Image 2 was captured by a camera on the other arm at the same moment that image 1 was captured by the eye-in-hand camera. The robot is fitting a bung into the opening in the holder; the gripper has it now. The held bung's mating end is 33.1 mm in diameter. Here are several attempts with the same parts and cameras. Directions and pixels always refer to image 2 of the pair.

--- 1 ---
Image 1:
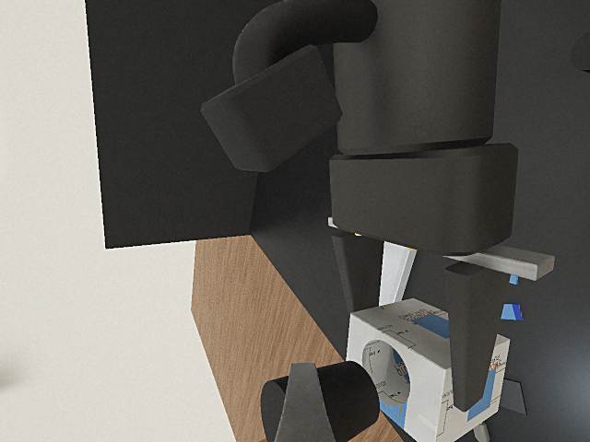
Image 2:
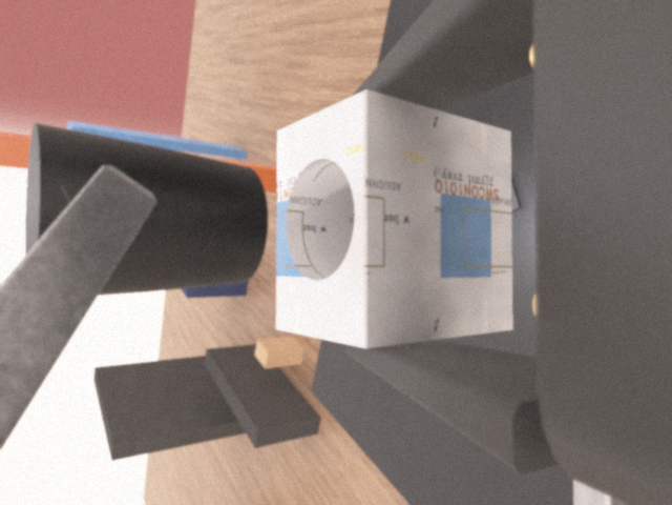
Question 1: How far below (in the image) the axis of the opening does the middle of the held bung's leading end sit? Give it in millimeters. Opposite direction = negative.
3
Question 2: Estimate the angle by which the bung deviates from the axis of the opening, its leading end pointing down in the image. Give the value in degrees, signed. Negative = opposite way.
0
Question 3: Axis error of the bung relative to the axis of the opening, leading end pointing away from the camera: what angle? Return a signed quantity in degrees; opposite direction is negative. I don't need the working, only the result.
0
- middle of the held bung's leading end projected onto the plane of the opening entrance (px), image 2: [310, 228]
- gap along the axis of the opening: 21 mm

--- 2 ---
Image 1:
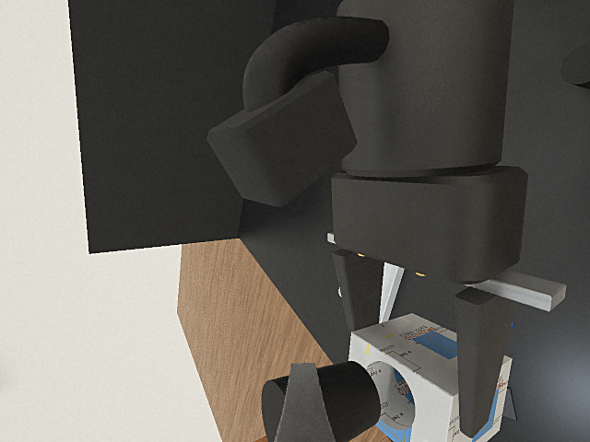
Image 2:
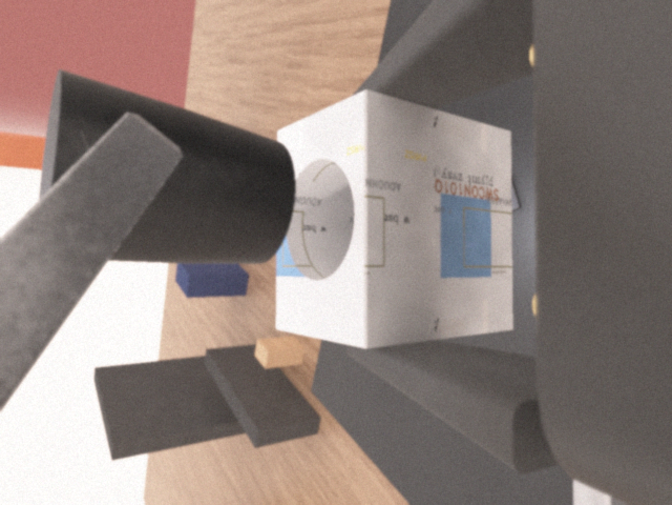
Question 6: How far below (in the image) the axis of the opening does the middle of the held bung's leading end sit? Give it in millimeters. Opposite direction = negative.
-3
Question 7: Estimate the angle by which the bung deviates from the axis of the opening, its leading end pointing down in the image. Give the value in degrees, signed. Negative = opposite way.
4
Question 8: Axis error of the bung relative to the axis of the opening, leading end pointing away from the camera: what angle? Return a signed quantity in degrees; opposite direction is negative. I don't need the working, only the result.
-2
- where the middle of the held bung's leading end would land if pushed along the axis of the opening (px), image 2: [331, 208]
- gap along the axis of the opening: 20 mm
